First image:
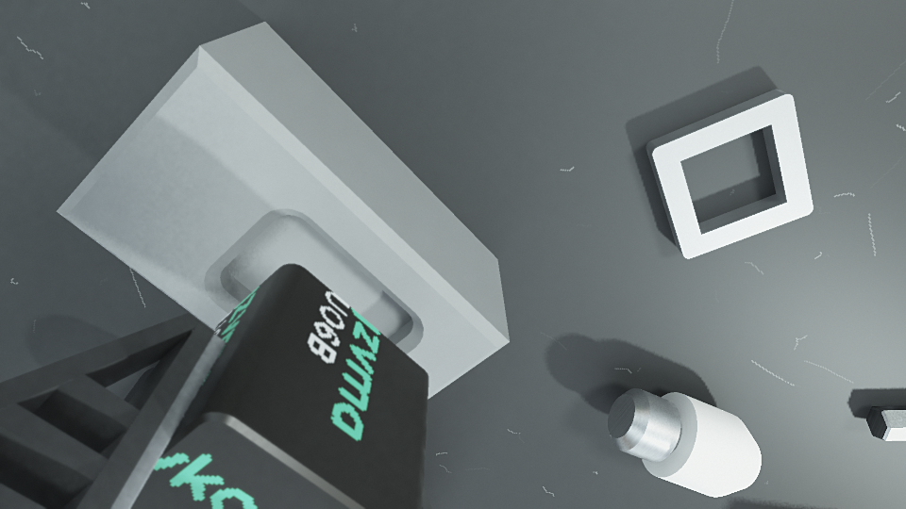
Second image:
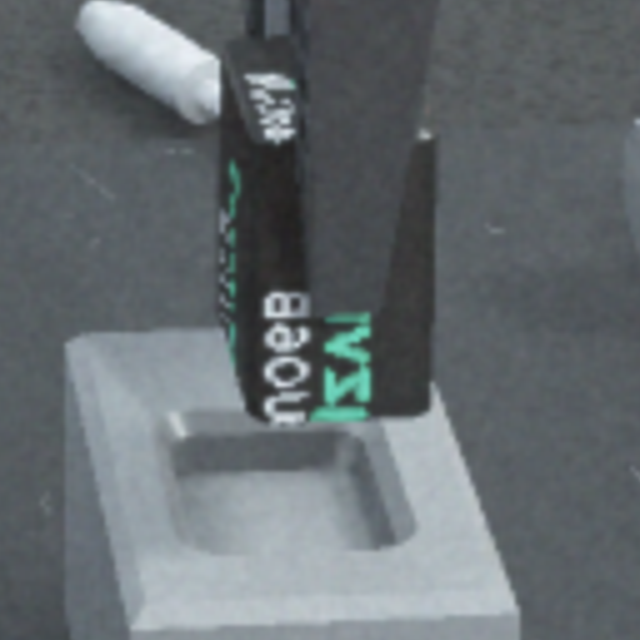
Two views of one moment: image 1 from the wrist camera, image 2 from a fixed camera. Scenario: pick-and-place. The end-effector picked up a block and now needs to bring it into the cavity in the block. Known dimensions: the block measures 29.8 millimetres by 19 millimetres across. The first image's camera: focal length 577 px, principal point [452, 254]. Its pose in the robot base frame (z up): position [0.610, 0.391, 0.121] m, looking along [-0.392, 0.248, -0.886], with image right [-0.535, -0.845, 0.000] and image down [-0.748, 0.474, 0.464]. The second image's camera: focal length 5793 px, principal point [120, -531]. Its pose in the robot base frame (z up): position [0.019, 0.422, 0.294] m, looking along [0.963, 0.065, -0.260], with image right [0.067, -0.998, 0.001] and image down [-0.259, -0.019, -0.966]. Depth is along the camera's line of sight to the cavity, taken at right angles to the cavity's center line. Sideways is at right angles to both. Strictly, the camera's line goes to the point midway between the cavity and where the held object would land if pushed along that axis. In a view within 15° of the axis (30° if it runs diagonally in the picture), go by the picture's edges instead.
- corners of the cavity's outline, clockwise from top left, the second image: [165, 419], [359, 411], [402, 540], [198, 549]
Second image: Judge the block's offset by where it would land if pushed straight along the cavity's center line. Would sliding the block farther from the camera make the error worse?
No
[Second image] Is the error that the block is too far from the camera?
No
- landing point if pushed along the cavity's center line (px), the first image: [341, 305]
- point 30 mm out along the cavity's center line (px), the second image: [283, 212]
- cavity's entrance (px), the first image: [316, 308]
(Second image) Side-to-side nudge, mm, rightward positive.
-4 mm
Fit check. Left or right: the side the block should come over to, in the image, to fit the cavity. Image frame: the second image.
Left
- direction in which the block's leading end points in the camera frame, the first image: [0.00, -0.46, 0.89]
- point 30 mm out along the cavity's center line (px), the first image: [268, 433]
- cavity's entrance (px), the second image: [281, 478]
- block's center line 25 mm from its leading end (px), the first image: [285, 484]
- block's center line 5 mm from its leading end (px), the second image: [323, 319]
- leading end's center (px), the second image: [322, 364]
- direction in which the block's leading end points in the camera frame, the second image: [-0.01, 0.97, 0.26]
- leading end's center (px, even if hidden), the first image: [326, 353]
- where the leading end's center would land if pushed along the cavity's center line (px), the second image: [321, 486]
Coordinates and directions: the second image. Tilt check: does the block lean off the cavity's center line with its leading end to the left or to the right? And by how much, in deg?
left, 0.2°
